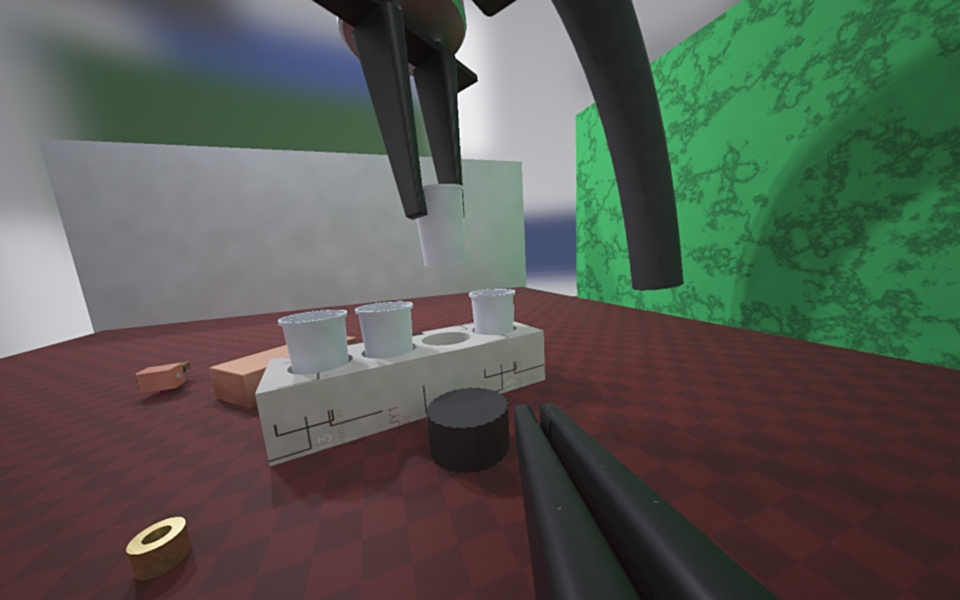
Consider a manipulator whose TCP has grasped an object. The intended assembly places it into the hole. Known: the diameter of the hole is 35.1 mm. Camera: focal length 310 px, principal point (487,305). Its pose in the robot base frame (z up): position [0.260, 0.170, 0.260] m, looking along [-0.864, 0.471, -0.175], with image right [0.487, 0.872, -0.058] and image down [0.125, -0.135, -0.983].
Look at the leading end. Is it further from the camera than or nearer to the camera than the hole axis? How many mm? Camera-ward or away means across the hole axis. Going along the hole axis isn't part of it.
Unclear from this view: somewhere between 7.0 mm nearer and 5.0 mm further. I'd look again from closer, or from another side.

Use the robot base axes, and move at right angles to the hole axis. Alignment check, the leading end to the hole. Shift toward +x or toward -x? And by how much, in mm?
-x, 4.3 mm

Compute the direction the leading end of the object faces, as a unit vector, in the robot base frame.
[0.00, 0.05, -1.00]

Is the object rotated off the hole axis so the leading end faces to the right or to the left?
right

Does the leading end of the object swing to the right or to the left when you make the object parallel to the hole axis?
left

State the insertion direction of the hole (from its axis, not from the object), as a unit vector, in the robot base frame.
[0.00, 0.00, -1.00]

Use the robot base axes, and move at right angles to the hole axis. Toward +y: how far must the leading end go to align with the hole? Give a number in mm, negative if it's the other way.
-2.7

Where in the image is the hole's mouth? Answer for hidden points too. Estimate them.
(446,338)

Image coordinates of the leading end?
(446,263)

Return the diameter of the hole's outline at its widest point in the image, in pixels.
49 px

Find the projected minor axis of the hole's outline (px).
13 px

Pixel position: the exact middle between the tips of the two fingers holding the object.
(437,219)

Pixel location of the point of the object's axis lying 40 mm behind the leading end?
(438,202)

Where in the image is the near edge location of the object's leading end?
(446,264)

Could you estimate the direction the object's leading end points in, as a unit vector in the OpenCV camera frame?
[0.10, 0.98, 0.20]

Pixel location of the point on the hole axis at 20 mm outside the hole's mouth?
(444,311)

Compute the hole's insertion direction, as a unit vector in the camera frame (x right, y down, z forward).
[0.06, 0.98, 0.17]

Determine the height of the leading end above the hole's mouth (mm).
53.2 mm

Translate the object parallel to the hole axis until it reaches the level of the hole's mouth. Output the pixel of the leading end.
(452,338)

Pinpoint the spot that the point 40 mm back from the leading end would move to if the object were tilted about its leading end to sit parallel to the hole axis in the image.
(441,202)

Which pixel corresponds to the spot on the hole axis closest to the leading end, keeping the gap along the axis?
(440,263)
